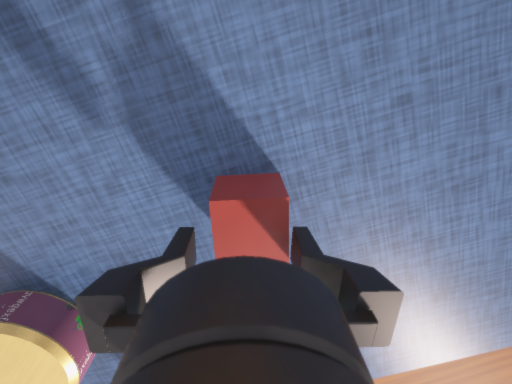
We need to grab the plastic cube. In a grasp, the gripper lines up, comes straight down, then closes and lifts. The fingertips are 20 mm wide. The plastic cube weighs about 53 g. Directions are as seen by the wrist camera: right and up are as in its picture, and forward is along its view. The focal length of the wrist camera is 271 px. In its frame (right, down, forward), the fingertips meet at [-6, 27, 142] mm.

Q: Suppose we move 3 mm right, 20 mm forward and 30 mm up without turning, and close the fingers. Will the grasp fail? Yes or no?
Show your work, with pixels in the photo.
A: Open fingertips: [208, 187] and [292, 187]
Their height above the table: 8 mm
Way in: clear.
The fingers overlap it by 31 mm from their tips.
Width at the pads: 38 mm
Once gripped, the pads press on it head-on.
Weight: about 53 g
Center of mass: [250, 216], 15 mm horizontally from the middle of where it's gripped
The pads can hold that.
Answer: No

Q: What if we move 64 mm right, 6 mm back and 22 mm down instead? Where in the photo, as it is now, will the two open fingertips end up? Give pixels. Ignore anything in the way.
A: [321, 289] and [419, 288]

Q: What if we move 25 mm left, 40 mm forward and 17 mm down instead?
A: [170, 258] and [246, 258]

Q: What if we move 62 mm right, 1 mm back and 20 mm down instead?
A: [315, 283] and [409, 282]
